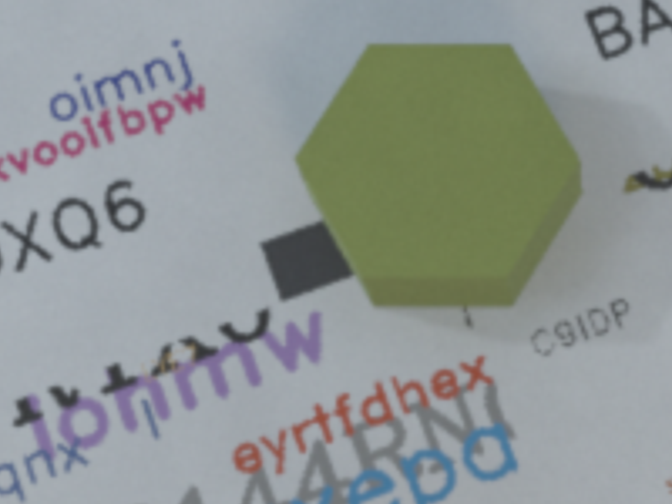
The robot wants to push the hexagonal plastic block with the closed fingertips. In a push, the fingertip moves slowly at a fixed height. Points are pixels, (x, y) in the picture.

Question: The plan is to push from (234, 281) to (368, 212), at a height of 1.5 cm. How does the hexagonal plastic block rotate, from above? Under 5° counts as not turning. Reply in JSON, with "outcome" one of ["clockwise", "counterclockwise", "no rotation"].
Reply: {"outcome": "no rotation"}
